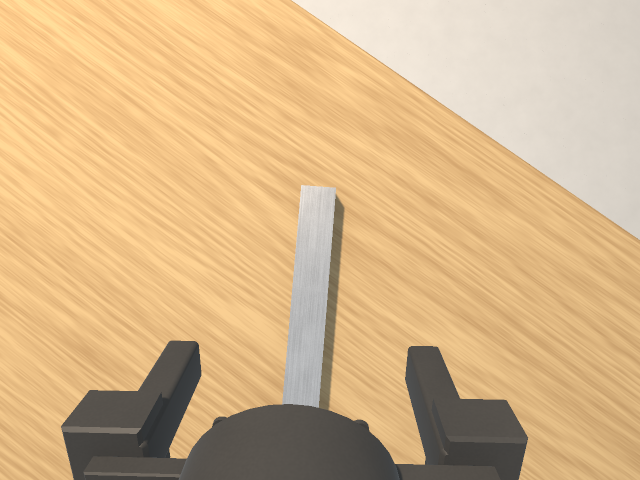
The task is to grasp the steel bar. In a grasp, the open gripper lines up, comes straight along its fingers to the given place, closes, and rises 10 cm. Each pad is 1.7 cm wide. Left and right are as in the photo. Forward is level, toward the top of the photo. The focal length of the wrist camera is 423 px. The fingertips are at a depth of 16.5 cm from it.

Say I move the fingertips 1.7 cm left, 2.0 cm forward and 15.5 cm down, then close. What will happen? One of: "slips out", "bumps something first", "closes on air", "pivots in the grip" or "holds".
holds

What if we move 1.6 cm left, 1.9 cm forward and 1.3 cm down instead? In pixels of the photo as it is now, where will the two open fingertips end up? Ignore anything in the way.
[173, 307] and [361, 311]

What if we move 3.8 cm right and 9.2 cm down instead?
[306, 330] and [439, 333]

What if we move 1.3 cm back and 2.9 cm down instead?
[218, 376] and [394, 380]

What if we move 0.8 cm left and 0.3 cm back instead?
[179, 366] and [384, 370]
